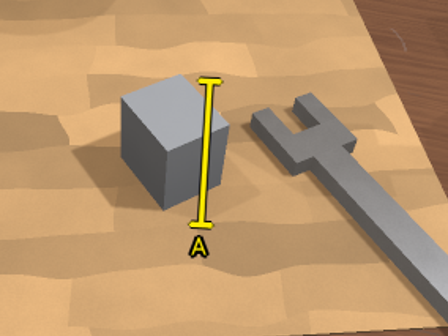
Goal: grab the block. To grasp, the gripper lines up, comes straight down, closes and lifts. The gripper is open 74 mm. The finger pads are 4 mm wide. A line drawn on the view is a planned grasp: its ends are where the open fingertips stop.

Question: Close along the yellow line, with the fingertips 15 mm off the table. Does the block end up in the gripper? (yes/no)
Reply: no
